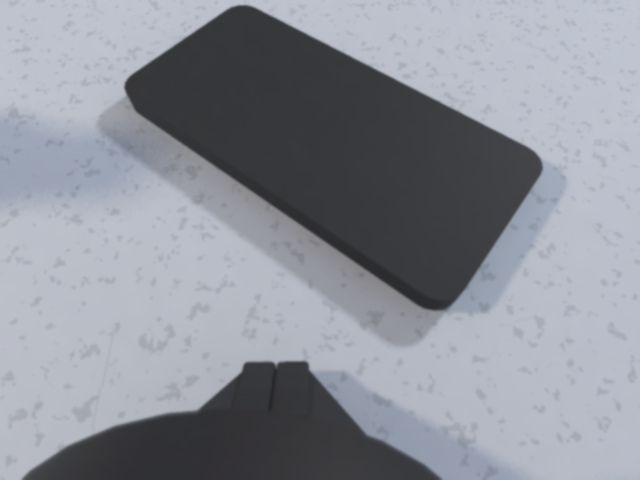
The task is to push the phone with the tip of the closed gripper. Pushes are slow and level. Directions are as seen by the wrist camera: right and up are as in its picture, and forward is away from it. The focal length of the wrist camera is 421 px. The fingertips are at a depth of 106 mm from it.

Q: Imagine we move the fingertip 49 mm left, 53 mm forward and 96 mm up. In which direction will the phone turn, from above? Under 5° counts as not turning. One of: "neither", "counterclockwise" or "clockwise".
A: clockwise

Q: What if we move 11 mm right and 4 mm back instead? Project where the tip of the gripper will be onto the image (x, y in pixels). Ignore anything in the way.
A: (319, 380)
